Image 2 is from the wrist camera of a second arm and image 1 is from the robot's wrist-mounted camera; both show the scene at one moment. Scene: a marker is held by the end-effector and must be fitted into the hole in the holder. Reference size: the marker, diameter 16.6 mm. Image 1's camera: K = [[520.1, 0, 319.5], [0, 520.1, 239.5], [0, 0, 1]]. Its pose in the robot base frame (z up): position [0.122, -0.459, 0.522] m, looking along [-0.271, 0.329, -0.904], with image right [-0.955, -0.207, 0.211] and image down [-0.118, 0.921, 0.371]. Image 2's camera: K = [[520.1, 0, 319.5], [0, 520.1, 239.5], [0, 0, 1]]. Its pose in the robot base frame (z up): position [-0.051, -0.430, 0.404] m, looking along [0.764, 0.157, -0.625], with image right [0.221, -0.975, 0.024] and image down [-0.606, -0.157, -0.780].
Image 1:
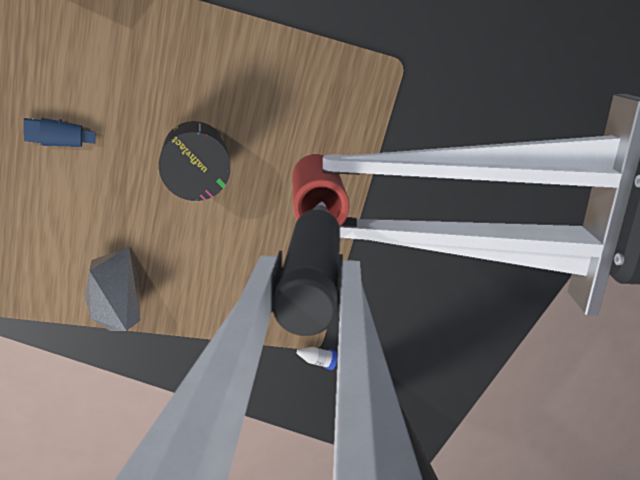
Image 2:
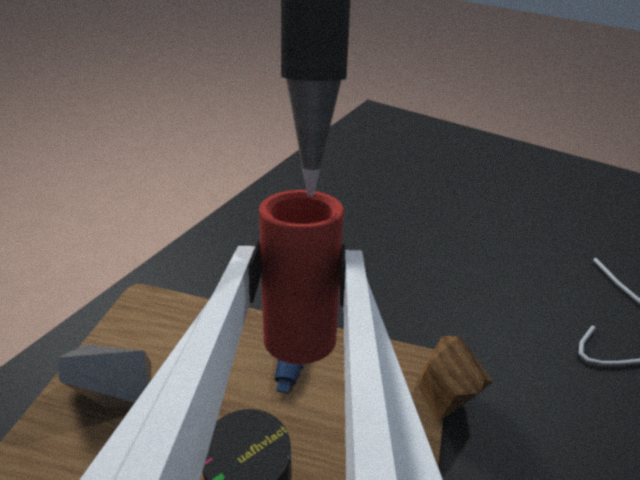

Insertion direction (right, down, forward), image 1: [-0.06, -0.38, 0.92]
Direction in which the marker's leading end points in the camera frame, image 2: [-0.03, 0.92, 0.40]
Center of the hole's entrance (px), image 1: [321, 207]
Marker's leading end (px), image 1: [321, 204]
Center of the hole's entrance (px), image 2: [301, 207]
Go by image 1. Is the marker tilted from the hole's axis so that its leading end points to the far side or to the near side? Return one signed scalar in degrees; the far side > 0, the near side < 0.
2
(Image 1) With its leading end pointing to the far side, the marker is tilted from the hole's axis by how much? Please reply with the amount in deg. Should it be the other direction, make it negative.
2
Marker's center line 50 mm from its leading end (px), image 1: [313, 252]
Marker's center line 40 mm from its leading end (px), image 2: [314, 40]
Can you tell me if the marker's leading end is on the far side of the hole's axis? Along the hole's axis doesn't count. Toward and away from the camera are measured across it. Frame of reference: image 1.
No
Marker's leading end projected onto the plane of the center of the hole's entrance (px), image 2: [310, 207]
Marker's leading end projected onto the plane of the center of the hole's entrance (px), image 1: [321, 201]
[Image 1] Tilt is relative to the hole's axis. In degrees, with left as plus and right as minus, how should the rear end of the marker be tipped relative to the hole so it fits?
-7°
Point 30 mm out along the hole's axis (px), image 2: [302, 99]
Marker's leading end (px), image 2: [310, 195]
